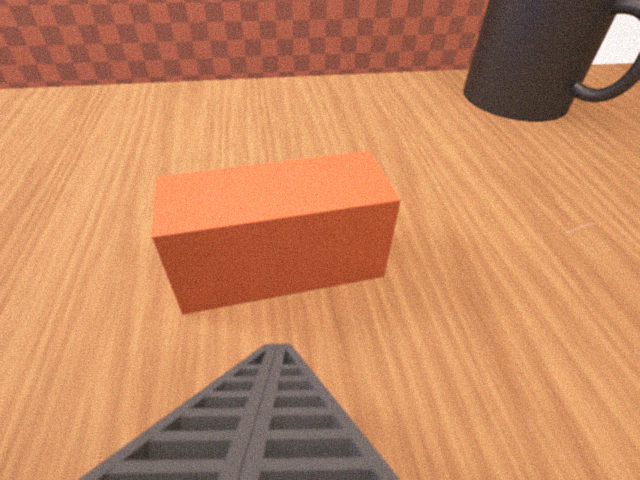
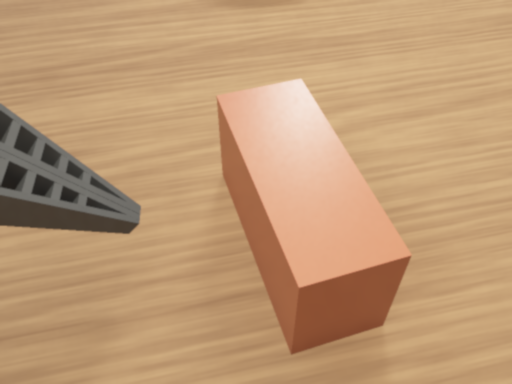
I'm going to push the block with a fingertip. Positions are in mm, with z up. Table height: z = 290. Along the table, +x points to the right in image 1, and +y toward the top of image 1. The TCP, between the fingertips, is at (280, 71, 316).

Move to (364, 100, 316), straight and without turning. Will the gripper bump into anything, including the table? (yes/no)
no

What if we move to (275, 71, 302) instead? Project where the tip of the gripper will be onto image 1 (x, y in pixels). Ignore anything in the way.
(265, 373)

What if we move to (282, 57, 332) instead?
(277, 371)

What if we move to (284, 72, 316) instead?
(290, 352)

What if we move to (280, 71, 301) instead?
(280, 375)

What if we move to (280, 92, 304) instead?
(283, 322)

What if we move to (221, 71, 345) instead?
(58, 299)

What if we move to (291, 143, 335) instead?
(313, 181)
